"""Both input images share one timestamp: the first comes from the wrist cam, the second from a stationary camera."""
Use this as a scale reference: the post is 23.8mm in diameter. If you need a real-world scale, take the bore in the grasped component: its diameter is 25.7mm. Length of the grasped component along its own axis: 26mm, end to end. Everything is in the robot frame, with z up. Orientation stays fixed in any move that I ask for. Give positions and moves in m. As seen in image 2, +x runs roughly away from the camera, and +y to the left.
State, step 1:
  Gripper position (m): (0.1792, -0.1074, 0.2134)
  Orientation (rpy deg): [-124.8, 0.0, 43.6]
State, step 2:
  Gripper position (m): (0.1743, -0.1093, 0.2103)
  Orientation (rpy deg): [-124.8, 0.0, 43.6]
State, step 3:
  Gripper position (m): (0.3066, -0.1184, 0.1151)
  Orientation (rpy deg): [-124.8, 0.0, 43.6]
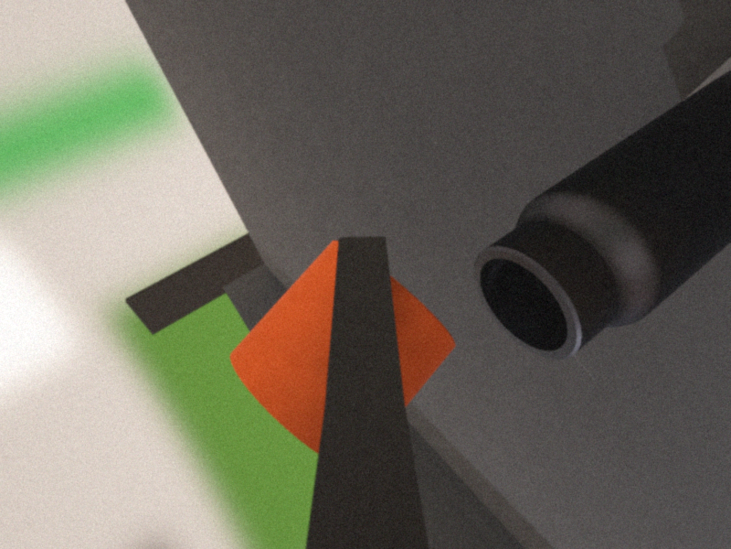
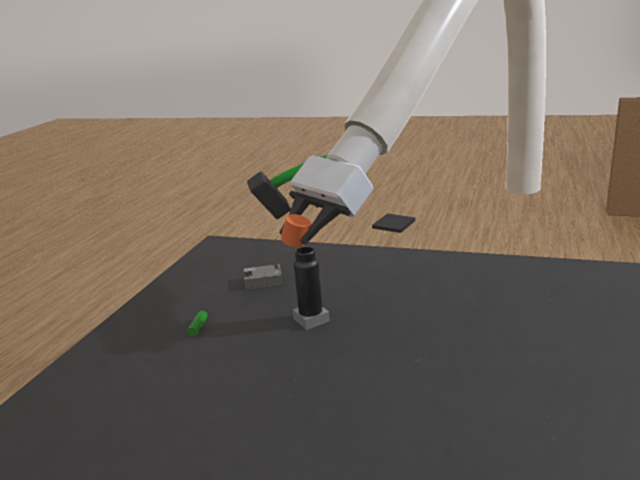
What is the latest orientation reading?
[-124.8, 0.0, 43.6]
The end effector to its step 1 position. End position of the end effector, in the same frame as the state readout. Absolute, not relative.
(0.1792, -0.1074, 0.2134)
